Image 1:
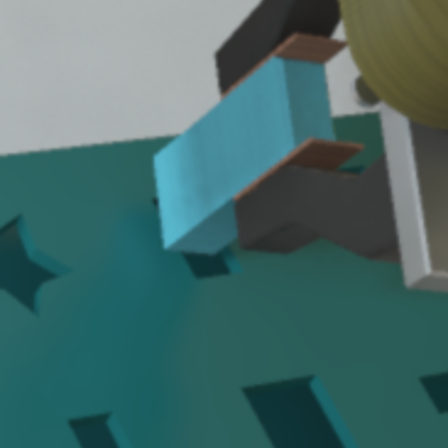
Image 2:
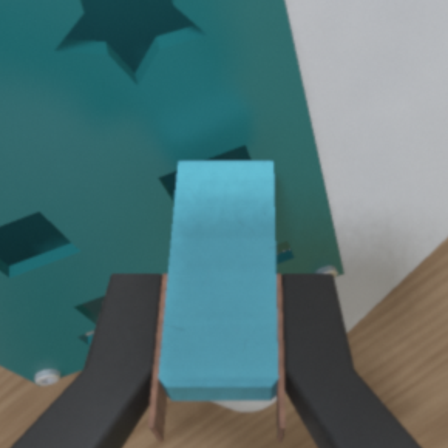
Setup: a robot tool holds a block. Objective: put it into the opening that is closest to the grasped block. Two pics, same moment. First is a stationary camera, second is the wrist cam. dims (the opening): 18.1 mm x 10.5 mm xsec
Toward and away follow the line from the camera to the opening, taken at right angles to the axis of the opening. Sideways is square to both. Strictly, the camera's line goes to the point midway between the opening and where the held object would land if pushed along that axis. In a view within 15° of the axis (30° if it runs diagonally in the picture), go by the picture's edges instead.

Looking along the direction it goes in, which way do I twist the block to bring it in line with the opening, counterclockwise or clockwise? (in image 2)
Twist it 13° counterclockwise.
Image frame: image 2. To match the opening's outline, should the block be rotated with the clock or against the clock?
against
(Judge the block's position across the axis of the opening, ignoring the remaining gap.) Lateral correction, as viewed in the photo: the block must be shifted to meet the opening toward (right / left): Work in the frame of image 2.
Left
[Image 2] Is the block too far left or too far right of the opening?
right
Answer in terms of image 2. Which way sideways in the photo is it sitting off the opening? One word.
right
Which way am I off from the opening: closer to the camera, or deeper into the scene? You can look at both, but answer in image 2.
Closer to the camera.
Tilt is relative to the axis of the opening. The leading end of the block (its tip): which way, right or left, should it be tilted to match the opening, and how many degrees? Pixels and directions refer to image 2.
Left, 16°
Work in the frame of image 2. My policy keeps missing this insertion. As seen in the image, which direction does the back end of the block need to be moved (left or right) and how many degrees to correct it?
Right, 16 degrees
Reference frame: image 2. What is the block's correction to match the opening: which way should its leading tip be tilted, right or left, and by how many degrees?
Left, 16 degrees
